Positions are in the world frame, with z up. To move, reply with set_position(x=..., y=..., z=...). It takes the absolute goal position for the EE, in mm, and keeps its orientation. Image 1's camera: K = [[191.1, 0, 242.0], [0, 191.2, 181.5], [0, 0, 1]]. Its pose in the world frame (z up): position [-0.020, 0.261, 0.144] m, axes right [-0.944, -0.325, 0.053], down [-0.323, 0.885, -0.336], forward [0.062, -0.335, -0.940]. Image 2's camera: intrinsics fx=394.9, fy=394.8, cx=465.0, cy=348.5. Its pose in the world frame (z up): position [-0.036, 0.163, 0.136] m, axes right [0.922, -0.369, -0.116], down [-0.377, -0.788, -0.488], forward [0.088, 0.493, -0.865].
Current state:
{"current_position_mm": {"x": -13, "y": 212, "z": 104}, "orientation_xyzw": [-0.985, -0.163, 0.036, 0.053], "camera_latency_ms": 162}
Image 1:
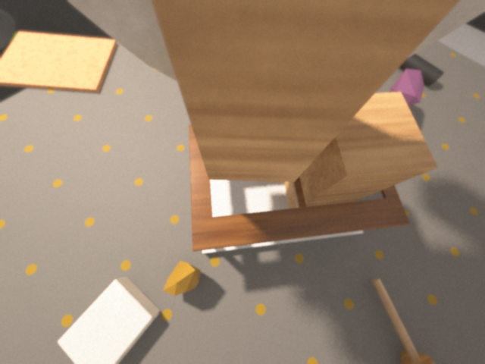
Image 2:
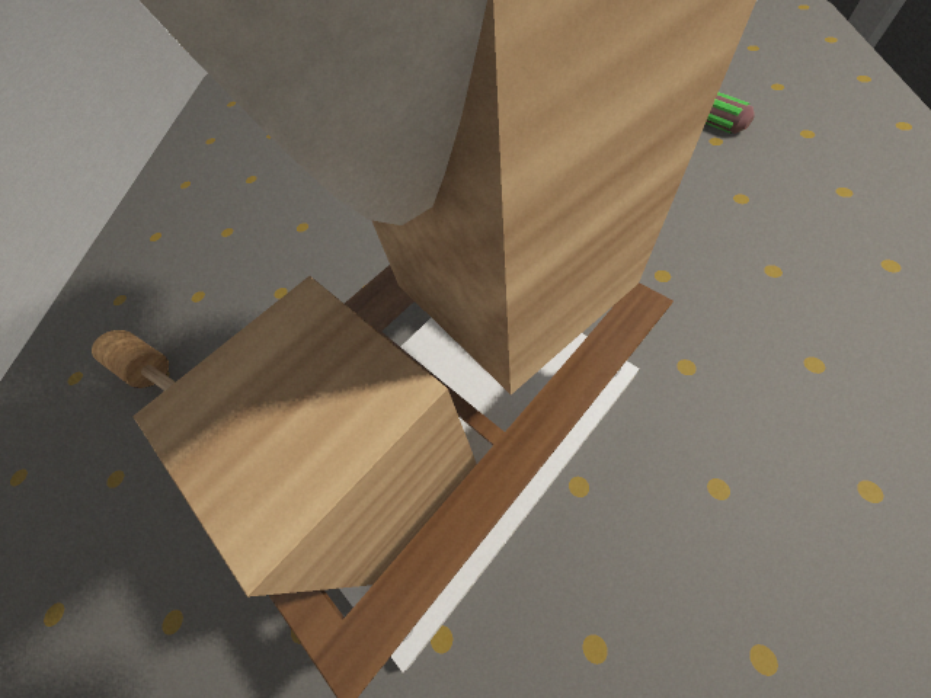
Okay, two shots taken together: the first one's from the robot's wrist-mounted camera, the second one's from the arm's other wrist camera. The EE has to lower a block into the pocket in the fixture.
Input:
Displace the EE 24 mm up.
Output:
set_position(x=-13, y=212, z=128)

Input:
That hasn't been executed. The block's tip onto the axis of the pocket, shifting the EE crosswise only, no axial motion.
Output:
set_position(x=-16, y=218, z=104)
